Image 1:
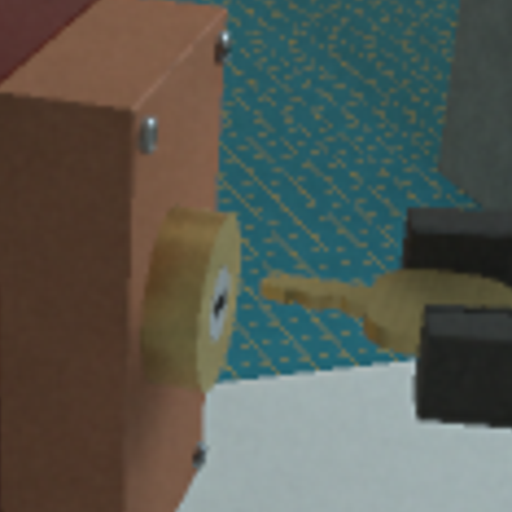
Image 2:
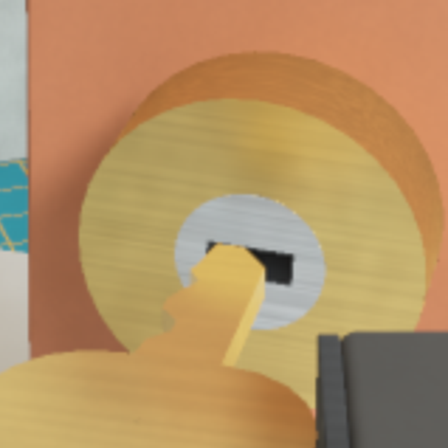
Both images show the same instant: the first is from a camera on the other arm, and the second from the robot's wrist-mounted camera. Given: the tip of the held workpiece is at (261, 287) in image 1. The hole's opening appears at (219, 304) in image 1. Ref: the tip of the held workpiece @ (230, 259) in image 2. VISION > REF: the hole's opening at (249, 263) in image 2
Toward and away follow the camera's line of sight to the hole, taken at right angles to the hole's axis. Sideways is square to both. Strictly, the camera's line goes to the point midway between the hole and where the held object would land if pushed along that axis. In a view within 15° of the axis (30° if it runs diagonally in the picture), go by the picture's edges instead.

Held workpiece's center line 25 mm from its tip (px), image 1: (407, 309)
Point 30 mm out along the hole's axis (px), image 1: (392, 330)
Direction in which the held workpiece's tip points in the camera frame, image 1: [-0.96, -0.18, 0.19]
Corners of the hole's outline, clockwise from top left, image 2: (206, 240), (294, 254), (292, 286), (205, 272)
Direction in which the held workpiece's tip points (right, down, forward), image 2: [0.23, -0.52, 0.82]
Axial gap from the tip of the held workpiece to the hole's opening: 7 mm
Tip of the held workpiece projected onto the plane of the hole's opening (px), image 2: (250, 219)
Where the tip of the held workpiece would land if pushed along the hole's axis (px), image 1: (220, 281)
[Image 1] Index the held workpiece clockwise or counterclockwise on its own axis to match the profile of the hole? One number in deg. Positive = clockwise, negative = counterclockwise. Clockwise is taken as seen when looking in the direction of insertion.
+3
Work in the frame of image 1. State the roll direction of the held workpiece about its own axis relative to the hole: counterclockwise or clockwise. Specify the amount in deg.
Counterclockwise, 3 deg
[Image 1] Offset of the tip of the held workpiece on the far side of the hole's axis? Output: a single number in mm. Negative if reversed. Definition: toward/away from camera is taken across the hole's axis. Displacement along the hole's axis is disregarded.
-2
